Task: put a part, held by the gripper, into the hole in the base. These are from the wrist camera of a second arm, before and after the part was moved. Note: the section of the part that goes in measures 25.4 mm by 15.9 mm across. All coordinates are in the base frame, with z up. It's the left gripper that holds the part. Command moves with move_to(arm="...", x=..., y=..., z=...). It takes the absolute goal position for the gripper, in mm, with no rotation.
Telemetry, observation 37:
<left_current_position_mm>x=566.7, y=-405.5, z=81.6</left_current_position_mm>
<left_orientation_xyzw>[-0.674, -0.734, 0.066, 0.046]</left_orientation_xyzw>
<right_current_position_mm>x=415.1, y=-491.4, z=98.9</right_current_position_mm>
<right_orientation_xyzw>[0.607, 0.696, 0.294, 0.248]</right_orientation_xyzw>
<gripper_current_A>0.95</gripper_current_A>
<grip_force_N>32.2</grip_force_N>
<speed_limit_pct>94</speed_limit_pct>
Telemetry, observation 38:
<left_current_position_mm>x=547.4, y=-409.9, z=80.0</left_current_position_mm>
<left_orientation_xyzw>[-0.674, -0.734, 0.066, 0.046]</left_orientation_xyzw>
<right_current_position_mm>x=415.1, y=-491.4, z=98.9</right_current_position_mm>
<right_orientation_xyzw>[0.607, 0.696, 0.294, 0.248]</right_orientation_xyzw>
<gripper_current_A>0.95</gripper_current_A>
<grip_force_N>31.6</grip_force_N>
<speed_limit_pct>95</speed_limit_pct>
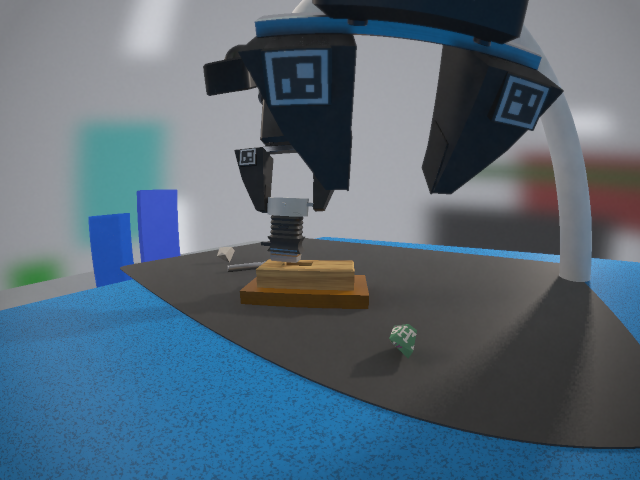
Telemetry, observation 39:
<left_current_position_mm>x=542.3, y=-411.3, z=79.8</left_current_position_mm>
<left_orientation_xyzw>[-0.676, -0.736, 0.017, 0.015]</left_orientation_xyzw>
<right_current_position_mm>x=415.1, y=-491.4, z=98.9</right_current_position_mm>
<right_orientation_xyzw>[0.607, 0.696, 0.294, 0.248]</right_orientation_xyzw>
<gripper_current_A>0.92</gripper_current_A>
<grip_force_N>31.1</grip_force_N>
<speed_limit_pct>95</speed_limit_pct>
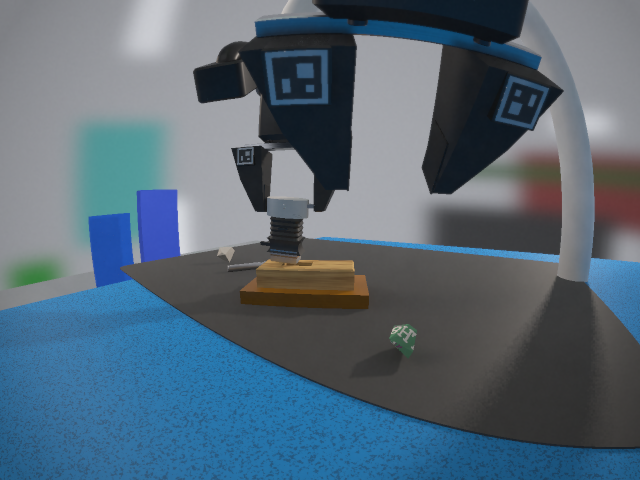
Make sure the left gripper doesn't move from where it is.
move_to(arm="left", x=542.3, y=-411.3, z=79.8)
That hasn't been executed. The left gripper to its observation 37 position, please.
move_to(arm="left", x=566.7, y=-405.5, z=81.6)
